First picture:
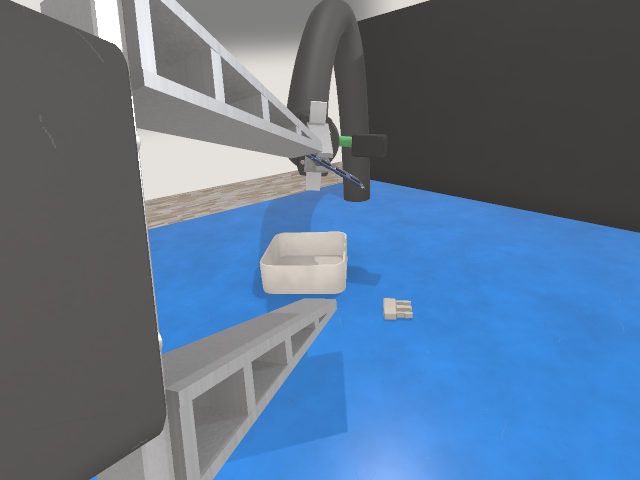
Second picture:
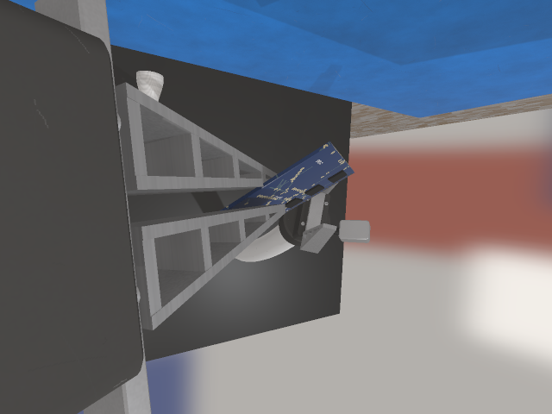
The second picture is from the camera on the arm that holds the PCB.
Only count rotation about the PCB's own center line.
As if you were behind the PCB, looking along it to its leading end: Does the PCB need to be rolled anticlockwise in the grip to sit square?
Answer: No
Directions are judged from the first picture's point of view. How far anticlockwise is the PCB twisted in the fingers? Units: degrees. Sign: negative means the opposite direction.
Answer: -25
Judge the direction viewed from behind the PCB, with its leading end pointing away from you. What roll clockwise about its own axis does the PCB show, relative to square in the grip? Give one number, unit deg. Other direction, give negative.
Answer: -25
